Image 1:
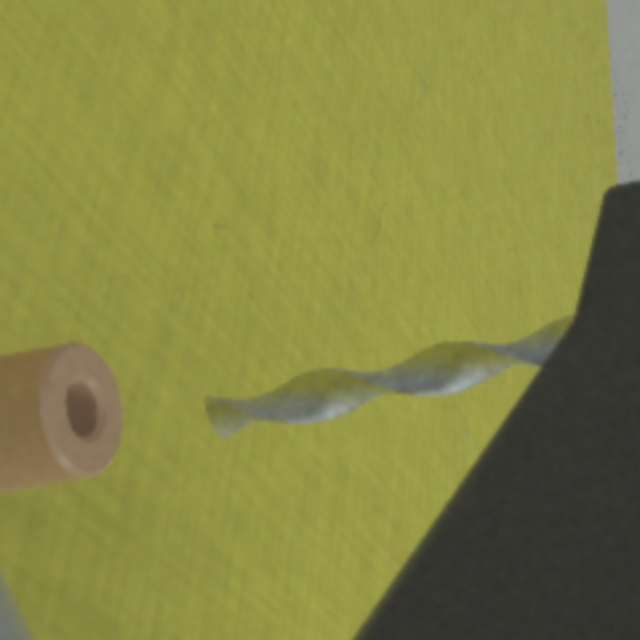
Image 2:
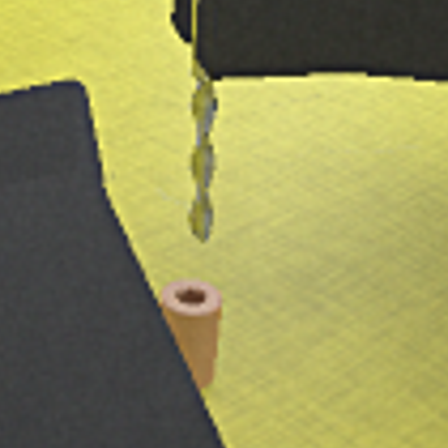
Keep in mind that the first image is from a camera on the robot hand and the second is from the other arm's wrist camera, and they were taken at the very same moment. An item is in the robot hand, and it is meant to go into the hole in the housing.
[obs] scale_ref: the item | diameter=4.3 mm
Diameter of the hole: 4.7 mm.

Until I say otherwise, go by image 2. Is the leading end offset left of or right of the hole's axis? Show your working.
Leading end at (200, 236), hole at (191, 295)
Gap along the axis ≈ 10.7 mm
Pushed straight in, it lands at (195, 287)
Its miss has a component of 3.4 px right
Scale that way ≈ 5.66 px/mm
Offset = 3.4 / 5.66 = 0.6 mm
=> Right

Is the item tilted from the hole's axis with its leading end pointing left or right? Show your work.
Leading end at (200, 236)
20 mm back along its center line: (203, 133)
If it were straight, that would be at (208, 133)
The difference has a component of 5.8 px left
At about 6.1 px/mm, that's 5.8 / 6.1 = 1.0 mm
Its back end leans asin(1.0 / 20) = 3° that way, so its leading end points right
=> Right

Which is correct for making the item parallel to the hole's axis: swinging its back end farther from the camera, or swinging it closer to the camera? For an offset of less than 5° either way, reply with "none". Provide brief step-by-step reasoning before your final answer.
If it were straight, the item would be seen about 58° from end-on
It's seen about 57° from end-on
Its back end leans 58 - 57 = 1° closer to the camera, so its leading end points farther from the camera
=> none

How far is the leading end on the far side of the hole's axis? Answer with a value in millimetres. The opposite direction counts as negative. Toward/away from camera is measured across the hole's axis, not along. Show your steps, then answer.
Image 2: leading end at (200, 236), hole at (191, 295)
Image 1: leading end at (215, 417), hole at (86, 408)
Let g be the gap along the axis, d the offset away from image 2's camera, and s the offset to the right in image 2
s ≈ 0.6 mm
In image 2 it looks 10.3 mm out along the axis: 0.82 g + 0.57 d = 10.3
In image 1 it looks 2.7 mm across the axis (down is positive): 0.99 d + 0.11 s = 2.7
Solving: g = 10.7 mm, d = 2.7 mm
=> 2.7
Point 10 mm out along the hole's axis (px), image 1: (203, 386)
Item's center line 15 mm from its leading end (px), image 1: (394, 379)
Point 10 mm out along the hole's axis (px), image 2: (195, 247)
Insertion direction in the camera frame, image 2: [-0.01, 0.84, 0.54]
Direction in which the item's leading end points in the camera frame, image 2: [0.04, 0.83, 0.55]
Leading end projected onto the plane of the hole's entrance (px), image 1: (89, 440)
